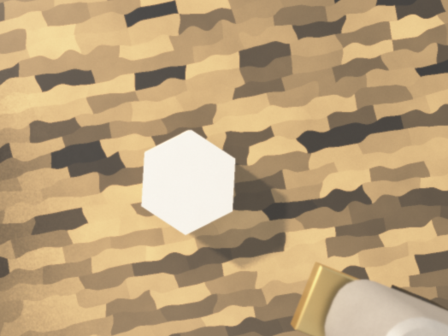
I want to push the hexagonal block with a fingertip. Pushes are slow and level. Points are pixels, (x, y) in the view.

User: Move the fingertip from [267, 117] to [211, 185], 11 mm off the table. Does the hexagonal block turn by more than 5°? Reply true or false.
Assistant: true

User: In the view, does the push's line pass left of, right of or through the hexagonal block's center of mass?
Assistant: Right of it

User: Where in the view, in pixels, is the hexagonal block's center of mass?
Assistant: [186, 180]
